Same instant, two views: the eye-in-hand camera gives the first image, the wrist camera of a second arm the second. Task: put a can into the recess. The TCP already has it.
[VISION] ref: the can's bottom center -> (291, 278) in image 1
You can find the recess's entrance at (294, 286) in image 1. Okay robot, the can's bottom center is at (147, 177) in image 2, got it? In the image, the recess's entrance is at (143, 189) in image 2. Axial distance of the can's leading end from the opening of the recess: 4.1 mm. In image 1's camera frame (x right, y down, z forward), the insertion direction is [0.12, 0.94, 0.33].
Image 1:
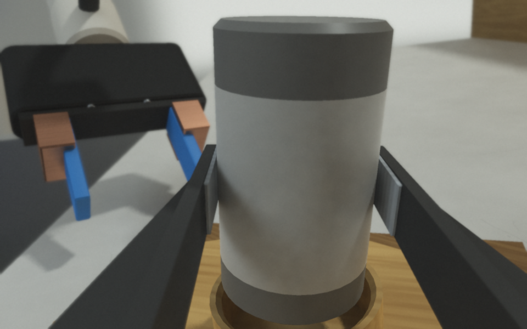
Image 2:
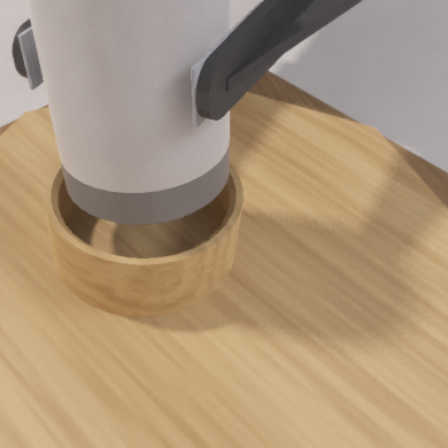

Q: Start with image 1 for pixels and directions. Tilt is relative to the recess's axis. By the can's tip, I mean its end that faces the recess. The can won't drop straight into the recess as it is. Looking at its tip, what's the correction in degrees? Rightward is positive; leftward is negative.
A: +7°
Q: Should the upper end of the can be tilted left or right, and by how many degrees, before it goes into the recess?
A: Left, 7 degrees
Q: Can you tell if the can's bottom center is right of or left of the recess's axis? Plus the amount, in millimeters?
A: 0.6 mm left
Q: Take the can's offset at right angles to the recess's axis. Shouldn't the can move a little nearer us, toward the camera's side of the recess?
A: No
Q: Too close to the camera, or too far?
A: Too close.
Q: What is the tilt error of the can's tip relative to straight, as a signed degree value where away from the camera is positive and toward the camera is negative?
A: +2°
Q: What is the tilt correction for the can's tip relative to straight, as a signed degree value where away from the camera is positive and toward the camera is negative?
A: -2°
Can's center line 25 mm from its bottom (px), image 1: (294, 210)
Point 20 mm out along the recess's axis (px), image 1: (288, 233)
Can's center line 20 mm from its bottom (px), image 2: (140, 113)
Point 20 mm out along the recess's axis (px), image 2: (143, 132)
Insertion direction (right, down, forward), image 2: [0.02, 0.64, 0.77]
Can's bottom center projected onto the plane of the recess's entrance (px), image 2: (147, 188)
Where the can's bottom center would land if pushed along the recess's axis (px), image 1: (292, 289)
